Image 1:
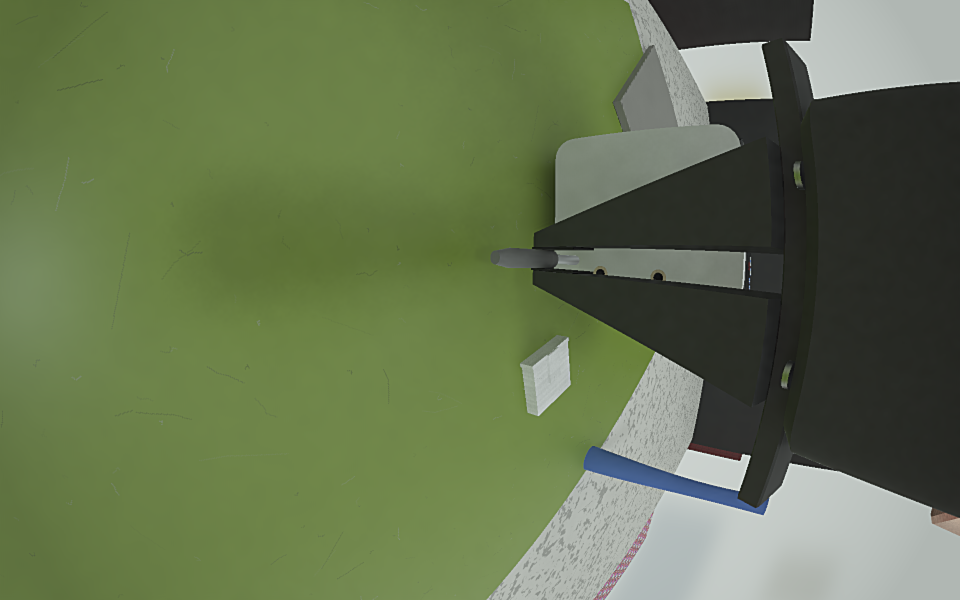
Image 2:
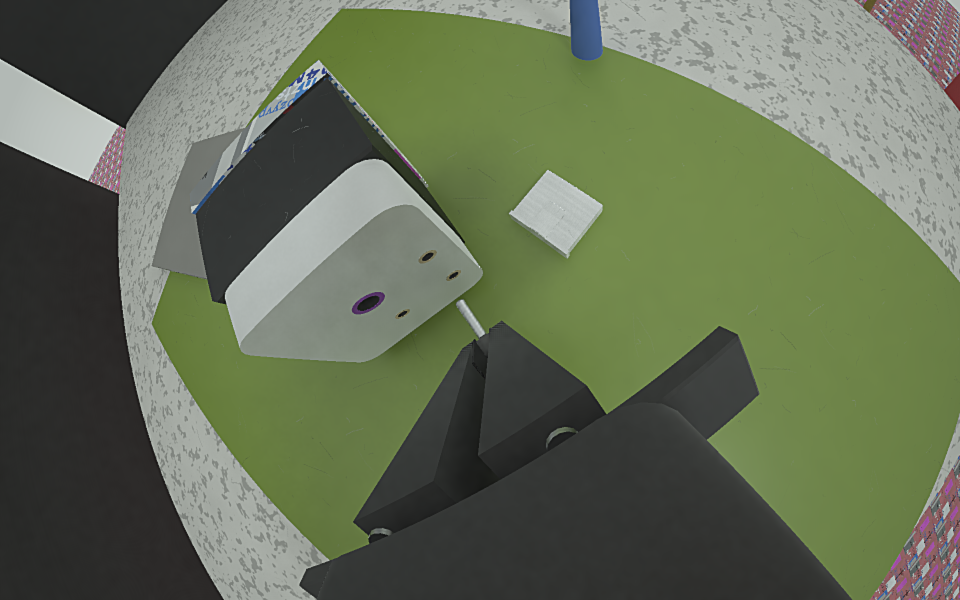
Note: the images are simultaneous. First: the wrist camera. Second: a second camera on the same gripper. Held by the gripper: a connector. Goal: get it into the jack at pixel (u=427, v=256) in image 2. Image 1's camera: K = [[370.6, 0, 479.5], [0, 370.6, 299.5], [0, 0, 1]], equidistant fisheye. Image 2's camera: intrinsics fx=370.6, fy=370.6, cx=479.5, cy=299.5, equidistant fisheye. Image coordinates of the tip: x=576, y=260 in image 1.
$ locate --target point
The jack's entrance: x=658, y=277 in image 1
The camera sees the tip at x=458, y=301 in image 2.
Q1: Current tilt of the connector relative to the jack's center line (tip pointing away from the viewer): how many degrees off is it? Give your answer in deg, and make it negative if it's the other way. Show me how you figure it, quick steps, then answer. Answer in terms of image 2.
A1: Tip at x=458, y=301
20 mm back along its center line: x=486, y=341
If it were straight, that would be at x=485, y=341
The difference has a component of 0.9 px away from the viewer
At about 0.47 px/mm, that's 0.9 / 0.47 = 1.9 mm
Its back end leans asin(1.9 / 20) = 5° that way, so its tip points toward the viewer
Answer: -5

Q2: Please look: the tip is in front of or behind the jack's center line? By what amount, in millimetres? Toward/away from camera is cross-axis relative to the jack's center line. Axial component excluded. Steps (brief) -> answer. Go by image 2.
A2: Image 2: tip at x=458, y=301, jack at x=427, y=256
Image 1: tip at x=576, y=260, jack at x=658, y=277
Let g be the gap along the axis, d the offset away from image 2's camera, and s the offset to the right in image 2
s ≈ 0.7 mm
In image 2 it looks 22.5 mm out along the axis: 0.89 g + 0.45 d = 22.5
In image 1 it looks 34.8 mm out along the axis: 0.26 g + 0.92 d + 0.29 s = 34.8
Solving: g = 7.3 mm, d = 35.5 mm
Answer: behind, 35.5 mm

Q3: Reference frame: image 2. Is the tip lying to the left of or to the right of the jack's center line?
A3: right
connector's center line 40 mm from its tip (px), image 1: x=513, y=258
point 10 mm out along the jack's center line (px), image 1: x=651, y=278
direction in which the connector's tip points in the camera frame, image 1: [0.75, -0.06, 0.66]
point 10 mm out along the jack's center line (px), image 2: x=442, y=280
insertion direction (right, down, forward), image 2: [-0.54, -0.79, 0.29]
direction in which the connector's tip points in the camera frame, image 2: [-0.56, -0.81, 0.19]
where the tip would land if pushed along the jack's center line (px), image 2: x=450, y=287
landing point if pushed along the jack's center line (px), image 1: x=583, y=260
